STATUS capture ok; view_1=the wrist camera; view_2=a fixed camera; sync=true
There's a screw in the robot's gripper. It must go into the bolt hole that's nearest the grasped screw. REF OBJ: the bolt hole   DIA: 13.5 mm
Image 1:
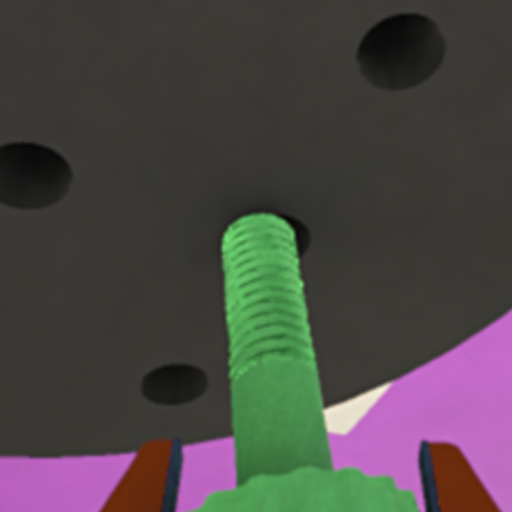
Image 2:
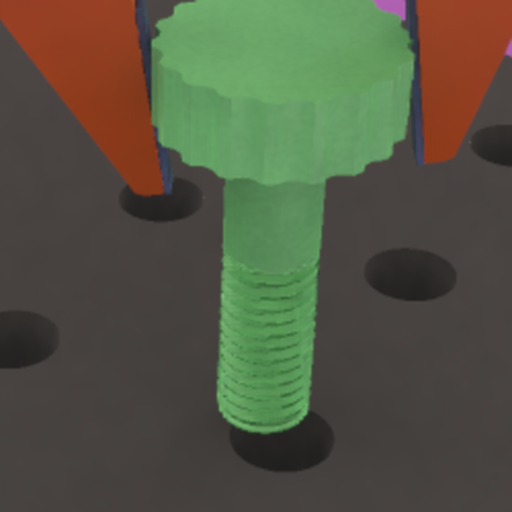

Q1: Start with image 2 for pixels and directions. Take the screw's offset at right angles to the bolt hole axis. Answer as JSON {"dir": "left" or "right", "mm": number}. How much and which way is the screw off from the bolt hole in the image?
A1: {"dir": "left", "mm": 2.7}
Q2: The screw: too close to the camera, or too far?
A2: Too far
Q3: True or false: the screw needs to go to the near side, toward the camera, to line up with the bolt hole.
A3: True
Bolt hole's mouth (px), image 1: [271, 242]
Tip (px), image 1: [258, 237]
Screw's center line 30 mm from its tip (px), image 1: [279, 422]
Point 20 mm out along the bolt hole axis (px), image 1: [286, 350]
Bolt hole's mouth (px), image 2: [281, 437]
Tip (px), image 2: [262, 405]
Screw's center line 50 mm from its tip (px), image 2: [281, 57]
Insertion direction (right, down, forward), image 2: [0.03, 0.78, 0.62]
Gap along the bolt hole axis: 2.0 mm
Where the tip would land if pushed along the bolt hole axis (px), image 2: [262, 417]
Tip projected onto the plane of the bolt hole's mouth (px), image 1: [257, 228]
